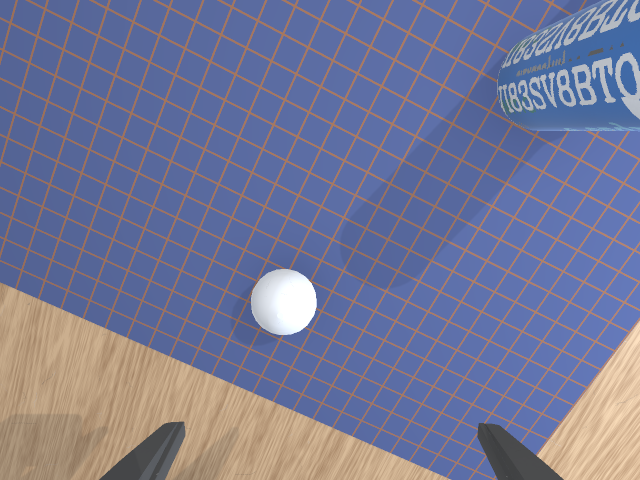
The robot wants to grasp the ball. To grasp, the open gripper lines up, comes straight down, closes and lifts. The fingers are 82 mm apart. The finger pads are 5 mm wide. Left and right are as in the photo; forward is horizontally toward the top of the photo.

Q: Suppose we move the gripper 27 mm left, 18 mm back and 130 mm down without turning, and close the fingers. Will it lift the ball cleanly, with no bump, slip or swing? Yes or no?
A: Yes
